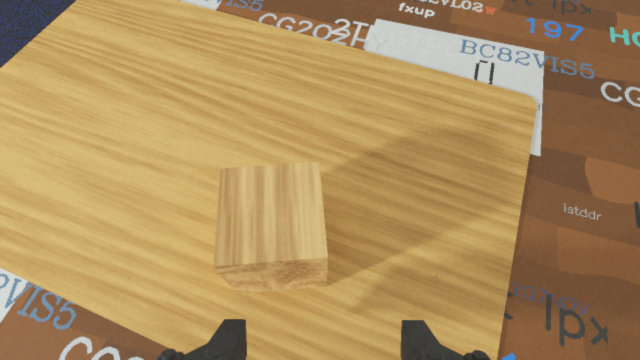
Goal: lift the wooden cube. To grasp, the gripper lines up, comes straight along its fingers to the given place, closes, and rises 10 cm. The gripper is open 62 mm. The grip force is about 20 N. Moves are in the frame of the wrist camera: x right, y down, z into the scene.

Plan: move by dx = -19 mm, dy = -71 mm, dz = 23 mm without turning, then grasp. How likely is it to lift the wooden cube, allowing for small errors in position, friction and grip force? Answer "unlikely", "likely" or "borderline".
likely

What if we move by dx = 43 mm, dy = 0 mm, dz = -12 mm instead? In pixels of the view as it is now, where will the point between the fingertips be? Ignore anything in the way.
[441, 352]

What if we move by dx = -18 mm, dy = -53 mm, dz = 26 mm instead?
[285, 202]
